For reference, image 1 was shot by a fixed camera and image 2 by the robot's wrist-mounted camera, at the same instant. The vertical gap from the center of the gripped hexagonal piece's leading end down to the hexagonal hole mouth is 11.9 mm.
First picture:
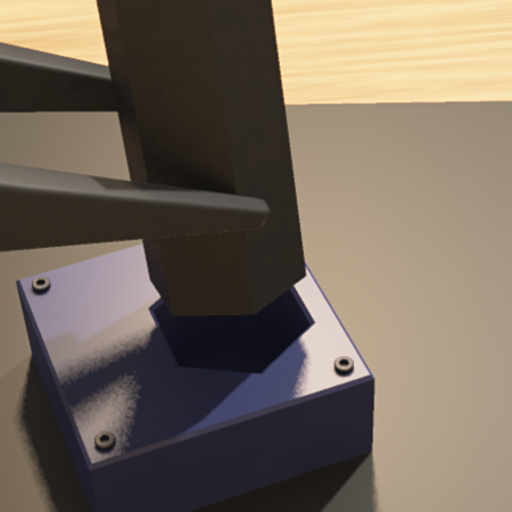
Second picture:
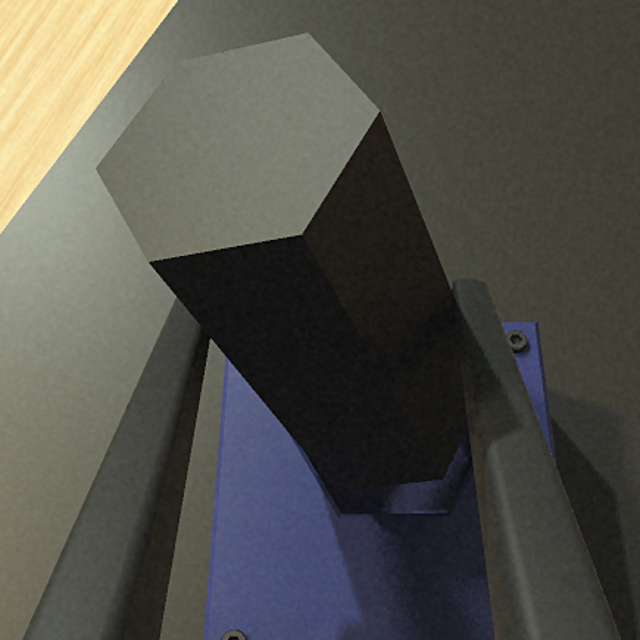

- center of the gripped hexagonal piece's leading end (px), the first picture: [227, 278]
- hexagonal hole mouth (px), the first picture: [231, 315]
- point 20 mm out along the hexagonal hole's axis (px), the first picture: [226, 256]
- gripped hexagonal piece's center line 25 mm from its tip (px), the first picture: [212, 184]
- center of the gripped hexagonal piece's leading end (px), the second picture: [387, 400]
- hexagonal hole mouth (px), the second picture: [391, 427]
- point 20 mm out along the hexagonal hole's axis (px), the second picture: [394, 380]
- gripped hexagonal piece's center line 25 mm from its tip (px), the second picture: [348, 335]
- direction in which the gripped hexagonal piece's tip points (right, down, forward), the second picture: [0.28, 0.56, 0.78]
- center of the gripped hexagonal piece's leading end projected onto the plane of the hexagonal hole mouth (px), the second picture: [386, 427]
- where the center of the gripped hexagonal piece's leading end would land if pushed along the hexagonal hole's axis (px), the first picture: [229, 312]

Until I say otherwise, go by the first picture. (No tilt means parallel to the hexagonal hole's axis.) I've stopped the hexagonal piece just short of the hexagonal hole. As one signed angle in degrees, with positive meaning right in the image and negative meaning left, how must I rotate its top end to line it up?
4°

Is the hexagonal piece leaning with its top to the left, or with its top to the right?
Top to the left

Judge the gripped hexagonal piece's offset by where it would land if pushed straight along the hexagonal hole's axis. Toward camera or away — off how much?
1.1 mm away from the camera.

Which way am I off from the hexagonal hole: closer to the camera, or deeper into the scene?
Deeper into the scene.

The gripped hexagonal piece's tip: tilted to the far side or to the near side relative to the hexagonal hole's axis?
near side

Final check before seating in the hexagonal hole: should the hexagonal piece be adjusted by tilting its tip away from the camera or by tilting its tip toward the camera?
It should be adjusted by tilting its tip 15° away from the camera.
